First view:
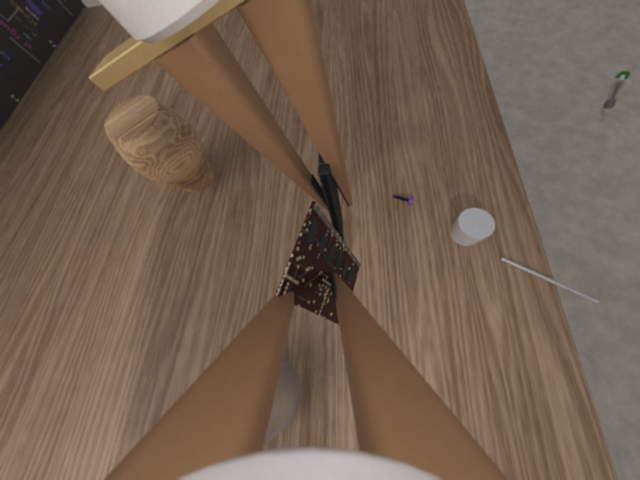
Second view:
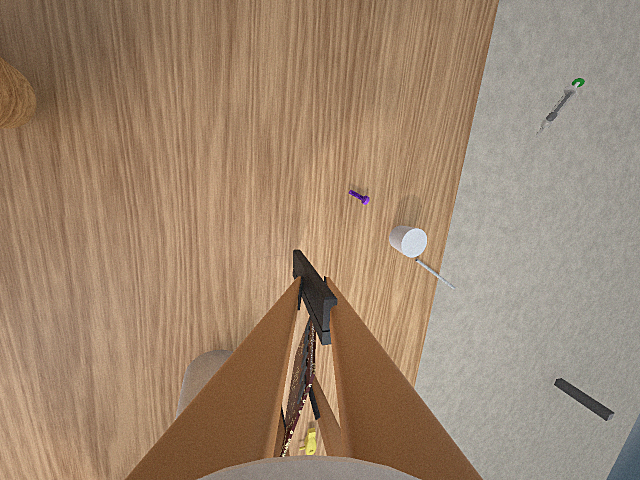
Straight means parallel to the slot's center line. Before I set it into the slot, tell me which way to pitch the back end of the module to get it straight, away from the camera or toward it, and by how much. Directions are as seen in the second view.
Away from the camera by 3.9°
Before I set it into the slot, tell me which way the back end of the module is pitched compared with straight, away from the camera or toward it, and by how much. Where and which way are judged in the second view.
Toward the camera by 3.9°
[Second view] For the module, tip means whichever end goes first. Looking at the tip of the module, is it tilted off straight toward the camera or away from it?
Away
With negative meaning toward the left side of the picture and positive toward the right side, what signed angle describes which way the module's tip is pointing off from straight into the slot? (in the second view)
+17.4°
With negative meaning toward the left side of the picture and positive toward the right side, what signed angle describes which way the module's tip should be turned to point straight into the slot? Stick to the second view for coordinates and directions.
-17.4°
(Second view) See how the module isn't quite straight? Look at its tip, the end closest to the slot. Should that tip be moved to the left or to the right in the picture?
Left
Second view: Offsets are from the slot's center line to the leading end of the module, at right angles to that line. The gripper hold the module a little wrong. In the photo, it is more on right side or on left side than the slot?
Right side
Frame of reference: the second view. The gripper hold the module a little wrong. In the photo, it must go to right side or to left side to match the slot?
Left side
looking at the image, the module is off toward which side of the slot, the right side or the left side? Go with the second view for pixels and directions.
the right side
